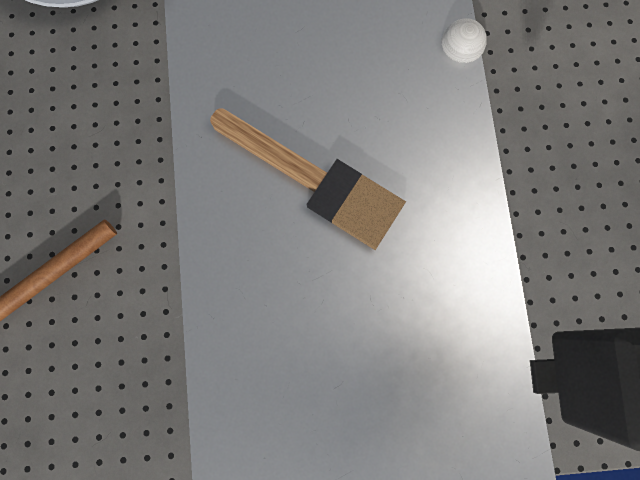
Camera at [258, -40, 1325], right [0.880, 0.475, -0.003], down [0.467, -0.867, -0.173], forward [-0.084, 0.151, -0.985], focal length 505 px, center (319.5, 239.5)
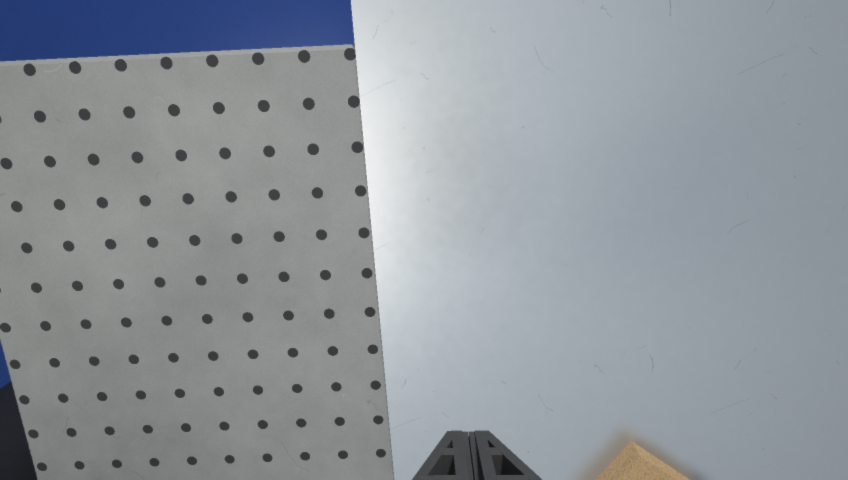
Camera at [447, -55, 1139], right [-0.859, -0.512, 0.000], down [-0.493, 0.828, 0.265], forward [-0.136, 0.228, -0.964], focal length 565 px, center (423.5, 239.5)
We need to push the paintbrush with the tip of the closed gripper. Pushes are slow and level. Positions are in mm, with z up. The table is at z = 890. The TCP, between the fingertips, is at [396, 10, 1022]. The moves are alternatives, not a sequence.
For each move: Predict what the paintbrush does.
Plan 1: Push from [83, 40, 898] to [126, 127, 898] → It slides, and turns clockwise by about 30° (seen from above).
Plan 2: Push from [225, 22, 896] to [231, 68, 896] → It slides, and turns counterclockwise by about 15° (seen from above).
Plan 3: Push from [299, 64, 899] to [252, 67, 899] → It slides along with almost no turn.
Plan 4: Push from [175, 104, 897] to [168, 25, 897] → It slides, and turns counterclockwise by about 40° (seen from above).
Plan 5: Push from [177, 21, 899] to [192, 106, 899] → It slides, and turns clockwise by about 35° (seen from above).
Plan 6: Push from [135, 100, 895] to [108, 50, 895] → It slides, and turns counterclockwise by about 20° (seen from above).
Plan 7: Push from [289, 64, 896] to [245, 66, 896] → It slides along with almost no turn.
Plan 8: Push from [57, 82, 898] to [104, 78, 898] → It slides along with almost no turn.
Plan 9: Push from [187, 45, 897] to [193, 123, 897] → It slides, and turns clockwise by about 40° (seen from above).
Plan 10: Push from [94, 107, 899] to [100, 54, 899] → It slides, and turns counterclockwise by about 15° (seen from above).
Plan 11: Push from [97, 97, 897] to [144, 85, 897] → It slides along with almost no turn.
